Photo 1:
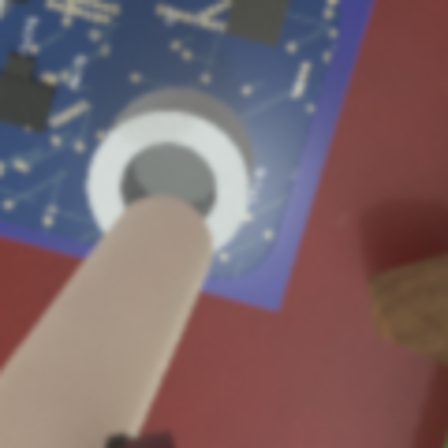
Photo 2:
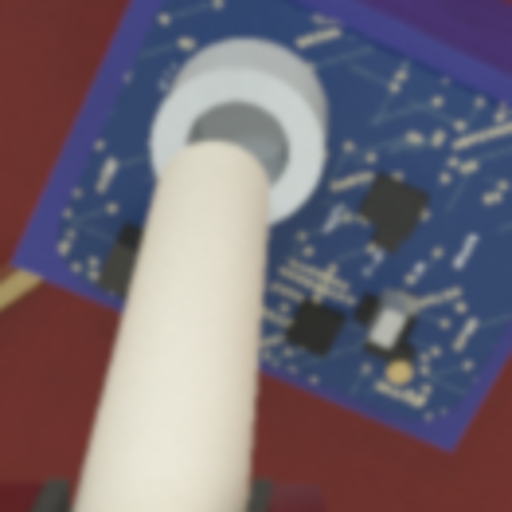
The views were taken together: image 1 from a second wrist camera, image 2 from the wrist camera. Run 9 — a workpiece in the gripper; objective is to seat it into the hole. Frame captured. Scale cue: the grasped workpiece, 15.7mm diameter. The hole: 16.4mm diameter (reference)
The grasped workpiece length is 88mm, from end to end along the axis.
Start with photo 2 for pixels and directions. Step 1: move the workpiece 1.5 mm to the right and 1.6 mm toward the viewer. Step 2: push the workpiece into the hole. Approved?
Not yet. That move goes the wrong way. Swing the workpiece's tail end 4° to the left and 3° toward the viewer, pivoting on its tip. Move the workpiece 1.5 mm to the right and 1.6 mm away from the viewer. Then guide it straight in.
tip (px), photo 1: (161, 246)
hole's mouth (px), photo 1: (168, 189)
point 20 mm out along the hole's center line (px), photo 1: (153, 232)
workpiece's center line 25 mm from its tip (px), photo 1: (126, 306)
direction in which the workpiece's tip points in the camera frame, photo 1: [0.07, -0.17, 0.98]
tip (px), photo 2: (214, 192)
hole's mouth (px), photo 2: (237, 150)
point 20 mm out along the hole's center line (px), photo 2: (222, 201)
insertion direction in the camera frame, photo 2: [-0.05, -0.31, 0.95]
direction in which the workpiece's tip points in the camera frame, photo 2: [-0.09, -0.38, 0.92]
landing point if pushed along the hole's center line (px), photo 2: (230, 138)
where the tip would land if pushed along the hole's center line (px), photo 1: (176, 199)
